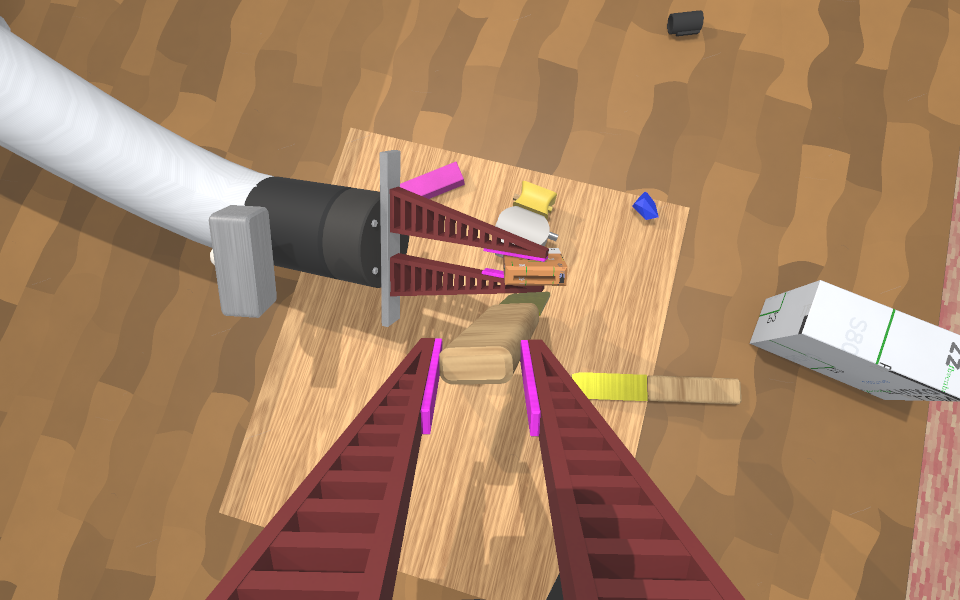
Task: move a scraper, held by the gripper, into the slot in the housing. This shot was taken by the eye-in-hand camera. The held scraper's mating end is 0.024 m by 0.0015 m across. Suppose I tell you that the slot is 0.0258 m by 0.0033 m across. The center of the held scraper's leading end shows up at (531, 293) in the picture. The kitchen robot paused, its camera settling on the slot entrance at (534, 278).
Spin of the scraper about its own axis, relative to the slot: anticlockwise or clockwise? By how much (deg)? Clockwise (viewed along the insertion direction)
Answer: Anticlockwise, 7.1°
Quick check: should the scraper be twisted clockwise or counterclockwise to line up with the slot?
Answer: clockwise
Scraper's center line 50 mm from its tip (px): (519, 308)
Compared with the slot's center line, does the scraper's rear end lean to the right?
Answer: No
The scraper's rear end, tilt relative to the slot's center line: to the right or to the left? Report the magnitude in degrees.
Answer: Left, 8.0°
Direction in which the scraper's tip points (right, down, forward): [0.22, -0.15, 0.96]
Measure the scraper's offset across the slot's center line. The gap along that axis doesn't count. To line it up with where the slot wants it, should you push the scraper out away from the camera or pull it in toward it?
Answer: Pull in
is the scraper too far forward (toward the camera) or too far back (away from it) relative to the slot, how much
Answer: too far back, 2.3 mm
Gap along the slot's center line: 17.1 mm
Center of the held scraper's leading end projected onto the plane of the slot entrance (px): (528, 283)
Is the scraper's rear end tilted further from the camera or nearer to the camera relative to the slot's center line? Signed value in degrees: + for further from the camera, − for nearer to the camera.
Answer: -14.7
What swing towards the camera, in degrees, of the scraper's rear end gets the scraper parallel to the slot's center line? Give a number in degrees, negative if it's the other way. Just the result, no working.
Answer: -14.7
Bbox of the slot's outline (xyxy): [513, 275, 555, 280]
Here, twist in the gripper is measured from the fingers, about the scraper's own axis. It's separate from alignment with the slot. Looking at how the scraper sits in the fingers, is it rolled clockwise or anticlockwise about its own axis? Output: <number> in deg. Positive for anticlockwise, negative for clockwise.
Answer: +5.8
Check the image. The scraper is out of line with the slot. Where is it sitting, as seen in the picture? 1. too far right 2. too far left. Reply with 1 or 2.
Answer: 2
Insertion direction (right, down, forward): [0.02, -0.36, 0.93]
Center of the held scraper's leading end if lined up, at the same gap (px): (536, 287)
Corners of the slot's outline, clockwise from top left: (513, 275), (555, 275), (555, 280), (513, 280)
